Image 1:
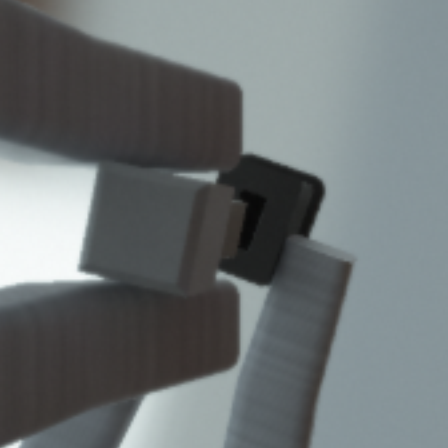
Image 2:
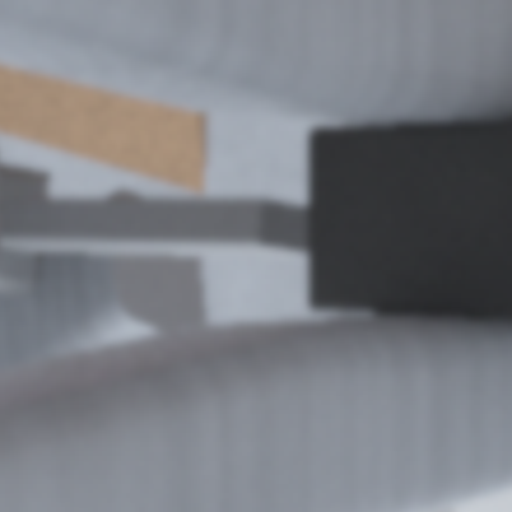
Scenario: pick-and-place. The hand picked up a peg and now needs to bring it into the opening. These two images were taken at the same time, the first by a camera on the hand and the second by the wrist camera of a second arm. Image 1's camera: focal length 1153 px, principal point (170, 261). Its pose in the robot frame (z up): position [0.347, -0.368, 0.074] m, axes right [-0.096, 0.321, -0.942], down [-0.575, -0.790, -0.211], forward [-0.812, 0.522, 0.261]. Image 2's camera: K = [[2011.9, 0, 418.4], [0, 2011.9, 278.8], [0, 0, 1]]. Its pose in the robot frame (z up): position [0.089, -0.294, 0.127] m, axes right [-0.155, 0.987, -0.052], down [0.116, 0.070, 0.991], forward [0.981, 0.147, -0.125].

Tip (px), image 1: (229, 227)
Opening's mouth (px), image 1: (245, 220)
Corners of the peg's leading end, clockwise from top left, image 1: (223, 198), (246, 202), (235, 257), (212, 252)
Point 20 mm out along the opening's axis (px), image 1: (223, 219)
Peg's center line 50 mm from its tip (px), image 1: (148, 227)
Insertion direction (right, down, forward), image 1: [0.20, -0.03, 0.98]
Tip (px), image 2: (301, 228)
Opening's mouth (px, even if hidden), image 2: (397, 219)
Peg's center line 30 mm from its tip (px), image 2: (45, 226)
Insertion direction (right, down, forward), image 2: [0.71, 0.03, -0.70]
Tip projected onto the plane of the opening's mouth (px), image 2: (382, 229)
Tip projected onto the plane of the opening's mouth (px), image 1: (237, 227)
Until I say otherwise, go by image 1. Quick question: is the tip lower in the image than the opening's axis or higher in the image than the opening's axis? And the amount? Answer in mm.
Lower, 1.0 mm
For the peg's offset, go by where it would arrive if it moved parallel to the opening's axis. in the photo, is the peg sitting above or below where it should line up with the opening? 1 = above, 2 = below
2
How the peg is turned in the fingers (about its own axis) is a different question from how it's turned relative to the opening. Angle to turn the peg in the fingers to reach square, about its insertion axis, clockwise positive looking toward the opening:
-11°
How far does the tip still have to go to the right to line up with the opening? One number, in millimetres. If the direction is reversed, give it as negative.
1.1
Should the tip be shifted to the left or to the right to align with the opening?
Right
